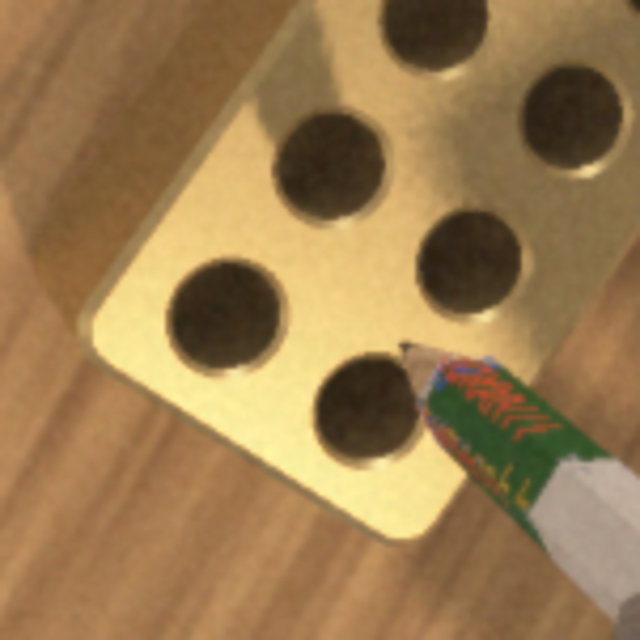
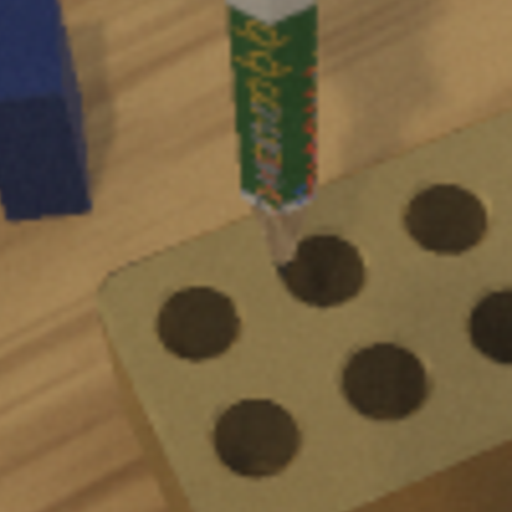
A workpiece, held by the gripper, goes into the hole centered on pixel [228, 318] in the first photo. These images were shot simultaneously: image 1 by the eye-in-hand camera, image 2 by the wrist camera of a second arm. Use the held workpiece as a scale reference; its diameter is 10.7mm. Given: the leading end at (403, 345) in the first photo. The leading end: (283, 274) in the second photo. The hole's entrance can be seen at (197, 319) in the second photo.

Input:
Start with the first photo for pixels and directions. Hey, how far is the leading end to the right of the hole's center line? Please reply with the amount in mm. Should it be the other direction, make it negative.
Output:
15.0
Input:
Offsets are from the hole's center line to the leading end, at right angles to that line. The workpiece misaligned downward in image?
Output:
No
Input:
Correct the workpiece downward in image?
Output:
Yes
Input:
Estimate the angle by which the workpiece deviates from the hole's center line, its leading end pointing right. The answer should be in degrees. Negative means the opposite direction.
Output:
0
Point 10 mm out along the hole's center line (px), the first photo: (246, 339)
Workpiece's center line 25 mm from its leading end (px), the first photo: (469, 405)
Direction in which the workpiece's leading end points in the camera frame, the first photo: [-0.34, -0.18, 0.92]
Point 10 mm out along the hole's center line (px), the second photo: (192, 287)
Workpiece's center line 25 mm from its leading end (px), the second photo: (279, 173)
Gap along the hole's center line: 23.2 mm
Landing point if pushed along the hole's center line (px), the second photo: (286, 352)
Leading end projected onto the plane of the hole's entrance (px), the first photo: (351, 297)
